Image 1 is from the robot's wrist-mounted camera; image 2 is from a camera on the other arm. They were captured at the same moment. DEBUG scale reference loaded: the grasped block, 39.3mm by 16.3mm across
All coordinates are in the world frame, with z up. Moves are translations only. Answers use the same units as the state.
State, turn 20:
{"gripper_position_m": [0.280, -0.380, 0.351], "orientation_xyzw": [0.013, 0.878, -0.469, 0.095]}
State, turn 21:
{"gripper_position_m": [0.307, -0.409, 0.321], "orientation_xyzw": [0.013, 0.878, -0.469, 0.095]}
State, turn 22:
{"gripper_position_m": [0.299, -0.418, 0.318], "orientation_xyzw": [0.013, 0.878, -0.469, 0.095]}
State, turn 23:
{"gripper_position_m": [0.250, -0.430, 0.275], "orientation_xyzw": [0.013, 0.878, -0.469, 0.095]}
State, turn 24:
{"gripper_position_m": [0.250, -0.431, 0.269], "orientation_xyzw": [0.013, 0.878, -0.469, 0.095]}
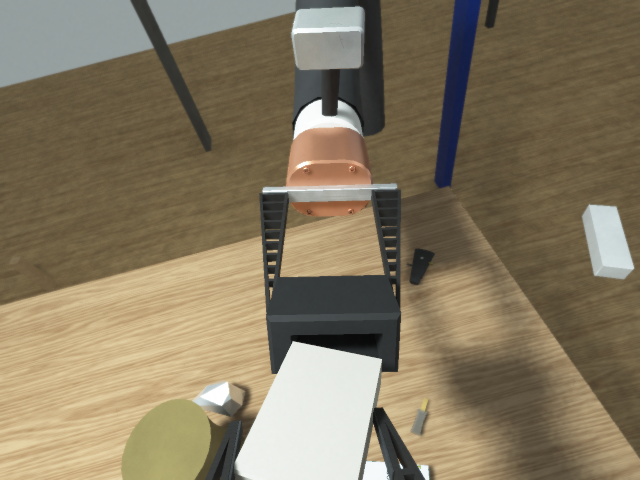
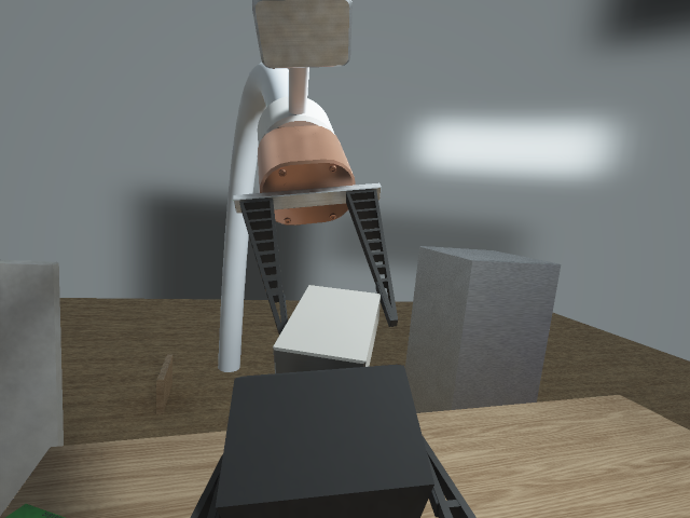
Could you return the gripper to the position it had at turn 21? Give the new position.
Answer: [0.307, -0.409, 0.321]

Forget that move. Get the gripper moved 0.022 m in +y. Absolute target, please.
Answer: [0.250, -0.409, 0.269]
